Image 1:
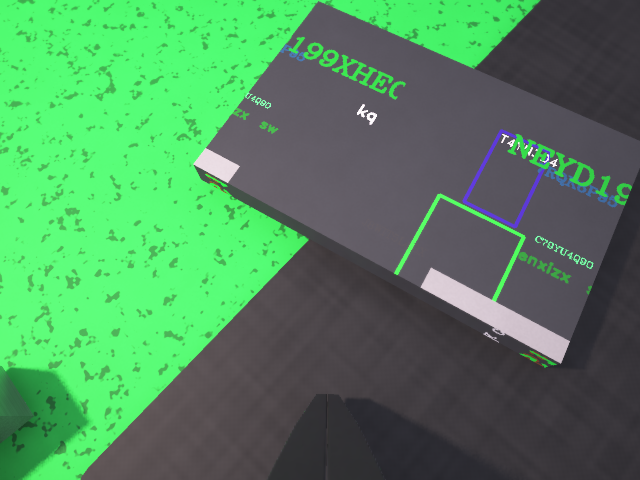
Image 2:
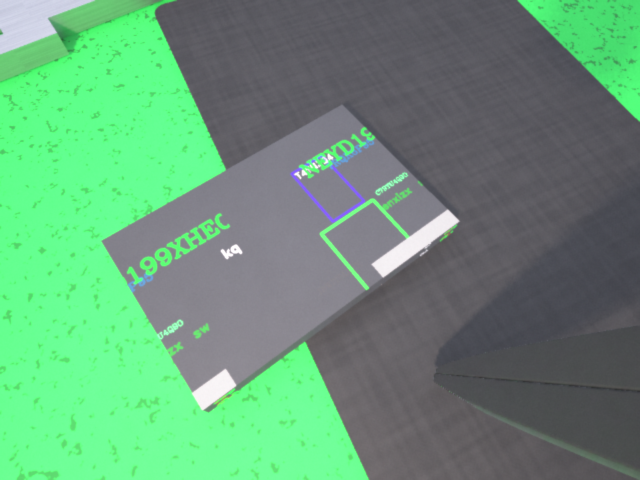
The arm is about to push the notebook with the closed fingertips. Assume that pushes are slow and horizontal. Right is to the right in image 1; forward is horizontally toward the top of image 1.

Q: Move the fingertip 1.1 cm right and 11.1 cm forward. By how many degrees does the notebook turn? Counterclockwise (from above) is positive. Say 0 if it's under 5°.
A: -37

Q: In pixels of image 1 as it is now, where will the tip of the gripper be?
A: [355, 99]

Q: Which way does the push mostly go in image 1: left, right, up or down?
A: up

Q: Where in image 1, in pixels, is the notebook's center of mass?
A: [418, 162]
